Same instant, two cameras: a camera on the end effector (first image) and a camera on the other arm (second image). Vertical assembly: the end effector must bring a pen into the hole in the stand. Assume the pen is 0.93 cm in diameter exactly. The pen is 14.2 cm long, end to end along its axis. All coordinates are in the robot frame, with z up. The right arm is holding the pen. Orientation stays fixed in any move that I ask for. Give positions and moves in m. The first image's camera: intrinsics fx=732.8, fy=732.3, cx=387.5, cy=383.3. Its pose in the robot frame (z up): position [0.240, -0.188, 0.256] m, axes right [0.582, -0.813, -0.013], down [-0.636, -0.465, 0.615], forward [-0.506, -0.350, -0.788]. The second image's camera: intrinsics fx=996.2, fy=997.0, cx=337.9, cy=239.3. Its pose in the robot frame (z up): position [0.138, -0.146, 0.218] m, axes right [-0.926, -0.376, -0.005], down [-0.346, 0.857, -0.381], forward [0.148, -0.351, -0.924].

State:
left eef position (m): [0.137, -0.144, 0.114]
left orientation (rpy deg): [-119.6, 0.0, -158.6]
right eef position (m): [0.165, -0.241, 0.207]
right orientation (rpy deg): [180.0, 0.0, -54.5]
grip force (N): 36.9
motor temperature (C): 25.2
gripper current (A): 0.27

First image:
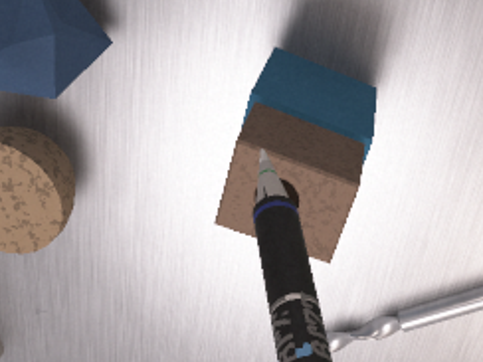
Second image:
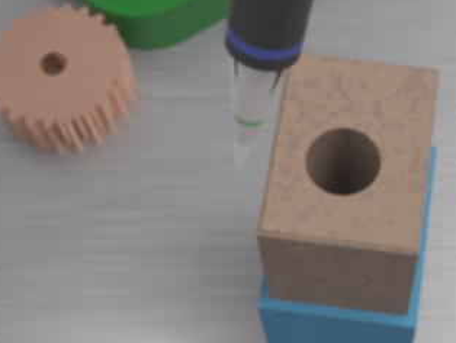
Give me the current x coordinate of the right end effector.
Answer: 0.165 m
